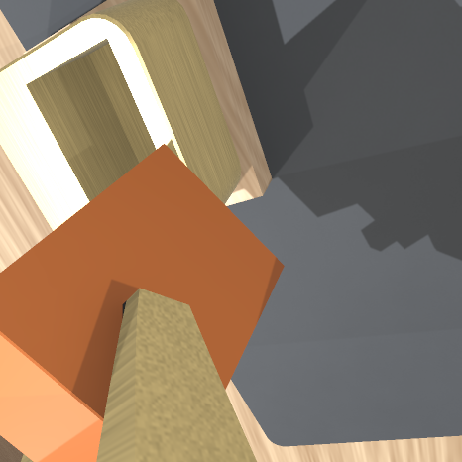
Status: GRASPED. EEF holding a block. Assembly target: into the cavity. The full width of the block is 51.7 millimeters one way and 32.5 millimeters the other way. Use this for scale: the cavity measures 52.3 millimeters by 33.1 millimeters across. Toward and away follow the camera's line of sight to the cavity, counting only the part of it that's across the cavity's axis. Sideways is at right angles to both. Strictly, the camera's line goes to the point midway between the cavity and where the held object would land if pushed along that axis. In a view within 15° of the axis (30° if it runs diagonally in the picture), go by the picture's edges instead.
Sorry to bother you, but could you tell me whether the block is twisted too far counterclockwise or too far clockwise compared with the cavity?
Counterclockwise
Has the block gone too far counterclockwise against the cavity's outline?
Yes
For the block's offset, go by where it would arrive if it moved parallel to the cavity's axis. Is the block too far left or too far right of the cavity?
right
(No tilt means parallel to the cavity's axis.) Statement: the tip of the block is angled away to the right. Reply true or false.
true
